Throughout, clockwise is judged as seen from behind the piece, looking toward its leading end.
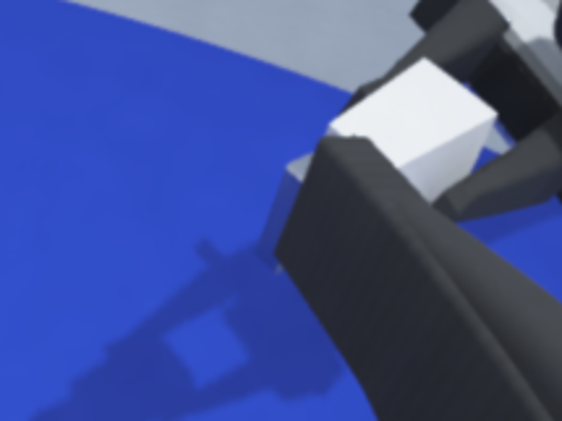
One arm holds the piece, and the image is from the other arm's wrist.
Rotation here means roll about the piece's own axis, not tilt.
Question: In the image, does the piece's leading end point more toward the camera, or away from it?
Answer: toward

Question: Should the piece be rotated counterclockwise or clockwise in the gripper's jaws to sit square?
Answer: counterclockwise
